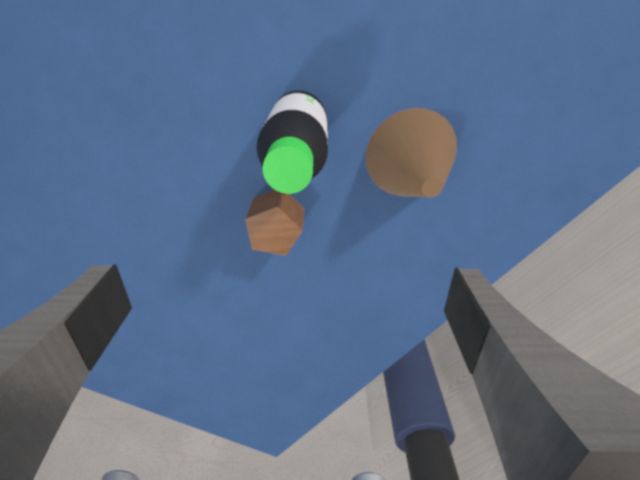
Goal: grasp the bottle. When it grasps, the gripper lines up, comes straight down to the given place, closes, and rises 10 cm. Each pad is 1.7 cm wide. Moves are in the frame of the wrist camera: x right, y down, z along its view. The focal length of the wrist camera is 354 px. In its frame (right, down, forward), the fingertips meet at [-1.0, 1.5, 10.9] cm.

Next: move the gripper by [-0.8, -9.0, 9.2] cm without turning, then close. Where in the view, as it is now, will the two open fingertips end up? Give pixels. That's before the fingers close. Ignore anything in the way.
[199, 106] and [375, 108]

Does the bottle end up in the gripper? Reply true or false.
false

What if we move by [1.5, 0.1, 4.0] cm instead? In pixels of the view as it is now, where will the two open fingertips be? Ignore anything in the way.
[212, 277] and [449, 279]

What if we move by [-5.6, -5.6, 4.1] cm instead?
[46, 141] and [282, 143]

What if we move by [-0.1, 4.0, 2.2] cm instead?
[155, 386] and [424, 389]

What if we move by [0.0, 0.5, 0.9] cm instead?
[139, 298] and [439, 301]

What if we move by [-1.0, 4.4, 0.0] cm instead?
[92, 429] and [415, 432]

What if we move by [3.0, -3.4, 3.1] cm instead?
[244, 191] and [497, 193]

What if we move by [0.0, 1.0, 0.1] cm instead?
[126, 319] and [448, 322]
